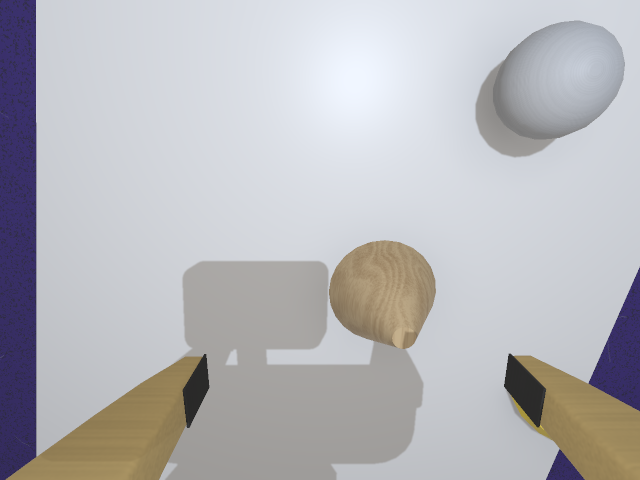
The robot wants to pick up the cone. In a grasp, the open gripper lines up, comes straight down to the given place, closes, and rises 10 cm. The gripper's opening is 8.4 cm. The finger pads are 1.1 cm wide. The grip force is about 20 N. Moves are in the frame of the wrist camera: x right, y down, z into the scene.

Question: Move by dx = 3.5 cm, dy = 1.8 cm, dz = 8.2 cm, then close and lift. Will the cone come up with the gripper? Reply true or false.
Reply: false

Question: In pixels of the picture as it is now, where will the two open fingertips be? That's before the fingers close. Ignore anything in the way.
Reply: (326, 342) and (485, 342)

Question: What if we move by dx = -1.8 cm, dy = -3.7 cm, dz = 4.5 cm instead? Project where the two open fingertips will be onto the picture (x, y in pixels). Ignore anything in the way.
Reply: (201, 238) and (401, 238)

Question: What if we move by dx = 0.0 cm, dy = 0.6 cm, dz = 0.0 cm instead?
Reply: (208, 390) and (506, 390)
